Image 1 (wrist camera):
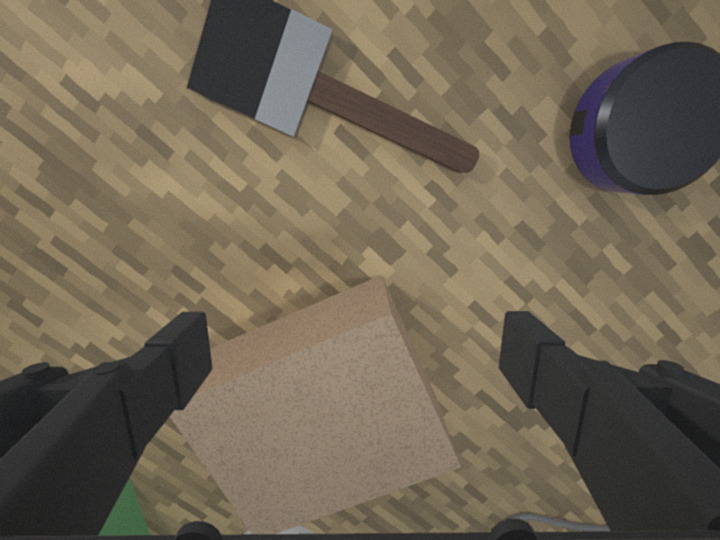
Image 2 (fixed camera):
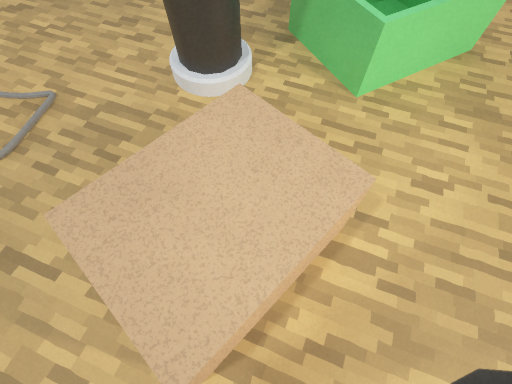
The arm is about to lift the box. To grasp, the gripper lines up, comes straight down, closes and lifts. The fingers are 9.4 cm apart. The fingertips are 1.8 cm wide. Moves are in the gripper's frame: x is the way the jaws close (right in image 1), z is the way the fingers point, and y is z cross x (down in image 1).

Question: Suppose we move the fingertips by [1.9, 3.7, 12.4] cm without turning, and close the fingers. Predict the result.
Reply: A finger hits the box on the way in.

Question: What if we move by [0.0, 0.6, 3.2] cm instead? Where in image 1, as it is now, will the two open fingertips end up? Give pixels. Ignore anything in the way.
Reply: [242, 318] and [469, 318]

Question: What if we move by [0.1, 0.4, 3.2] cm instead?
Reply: [245, 314] and [473, 314]

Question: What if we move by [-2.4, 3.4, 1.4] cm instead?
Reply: [170, 405] and [415, 404]

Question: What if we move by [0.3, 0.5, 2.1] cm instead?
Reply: [241, 327] and [486, 327]

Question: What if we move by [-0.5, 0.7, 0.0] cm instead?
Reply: [197, 361] and [483, 360]

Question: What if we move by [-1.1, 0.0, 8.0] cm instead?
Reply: [248, 272] and [423, 271]

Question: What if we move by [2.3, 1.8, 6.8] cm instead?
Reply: [310, 312] and [491, 312]

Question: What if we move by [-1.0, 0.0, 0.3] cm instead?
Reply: [183, 337] and [467, 336]
